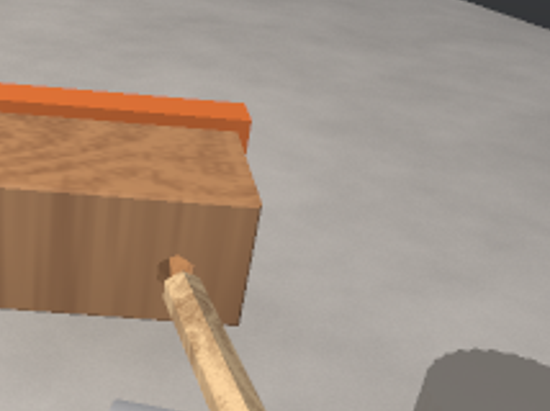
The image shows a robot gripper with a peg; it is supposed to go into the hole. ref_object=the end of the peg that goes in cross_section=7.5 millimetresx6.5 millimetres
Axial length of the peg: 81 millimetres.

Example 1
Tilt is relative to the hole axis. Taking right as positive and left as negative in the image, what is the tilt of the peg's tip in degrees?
-10°
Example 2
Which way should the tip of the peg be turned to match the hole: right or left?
Right
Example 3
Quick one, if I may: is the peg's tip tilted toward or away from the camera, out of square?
Toward
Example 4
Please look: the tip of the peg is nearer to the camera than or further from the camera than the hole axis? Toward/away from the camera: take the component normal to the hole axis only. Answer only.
Nearer
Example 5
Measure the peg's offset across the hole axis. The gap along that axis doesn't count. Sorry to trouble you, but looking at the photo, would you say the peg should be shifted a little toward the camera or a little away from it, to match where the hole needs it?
away
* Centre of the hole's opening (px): (175, 272)
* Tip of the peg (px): (181, 288)
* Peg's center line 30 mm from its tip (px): (229, 394)
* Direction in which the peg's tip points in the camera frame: [-0.18, -0.52, 0.83]
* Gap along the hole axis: 11.3 mm
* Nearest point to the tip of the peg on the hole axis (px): (178, 303)
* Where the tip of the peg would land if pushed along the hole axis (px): (177, 258)
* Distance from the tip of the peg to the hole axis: 3.2 mm
